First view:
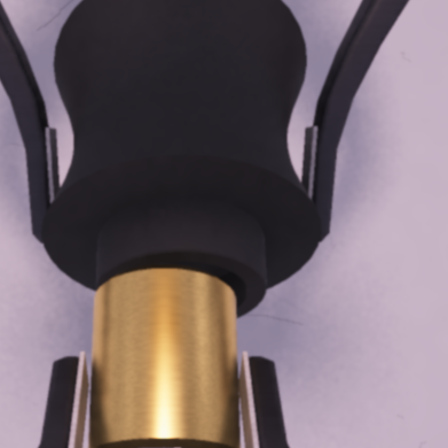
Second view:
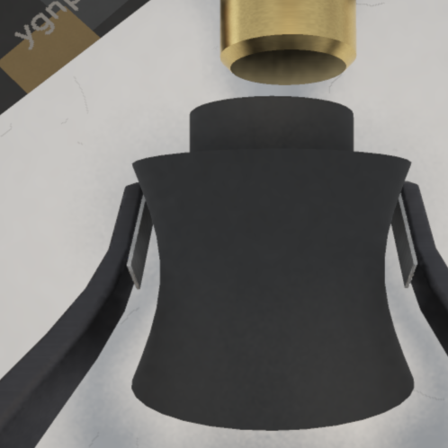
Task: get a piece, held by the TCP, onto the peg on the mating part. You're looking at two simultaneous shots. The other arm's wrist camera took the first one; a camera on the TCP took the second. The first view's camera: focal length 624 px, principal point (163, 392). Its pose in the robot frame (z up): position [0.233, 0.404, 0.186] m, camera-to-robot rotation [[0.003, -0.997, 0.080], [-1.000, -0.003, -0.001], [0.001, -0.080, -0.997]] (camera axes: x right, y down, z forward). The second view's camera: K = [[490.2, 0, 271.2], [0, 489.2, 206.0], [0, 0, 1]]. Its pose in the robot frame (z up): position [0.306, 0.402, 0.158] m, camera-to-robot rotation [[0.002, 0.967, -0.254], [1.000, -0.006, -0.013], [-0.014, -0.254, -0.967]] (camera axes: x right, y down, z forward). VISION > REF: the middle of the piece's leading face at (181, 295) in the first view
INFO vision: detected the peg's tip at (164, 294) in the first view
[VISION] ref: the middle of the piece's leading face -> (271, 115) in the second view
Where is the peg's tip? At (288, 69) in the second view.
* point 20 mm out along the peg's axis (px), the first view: (165, 196)
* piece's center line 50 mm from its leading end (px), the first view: (179, 89)
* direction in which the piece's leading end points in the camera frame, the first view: [0.00, 0.95, -0.31]
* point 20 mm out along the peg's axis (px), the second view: (288, 179)
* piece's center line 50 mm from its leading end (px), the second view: (272, 360)
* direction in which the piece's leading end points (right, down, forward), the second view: [-0.01, -1.00, 0.03]
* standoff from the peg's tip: 5.9 mm
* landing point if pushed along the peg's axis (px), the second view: (271, 87)
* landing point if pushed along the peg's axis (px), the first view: (181, 322)
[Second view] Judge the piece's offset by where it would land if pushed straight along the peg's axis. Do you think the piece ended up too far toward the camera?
No
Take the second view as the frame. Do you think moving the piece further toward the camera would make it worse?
No
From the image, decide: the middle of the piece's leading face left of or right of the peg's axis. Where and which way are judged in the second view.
left
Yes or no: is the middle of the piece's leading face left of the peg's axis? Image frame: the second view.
yes
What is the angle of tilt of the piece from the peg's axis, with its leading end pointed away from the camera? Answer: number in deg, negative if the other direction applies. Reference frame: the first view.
0
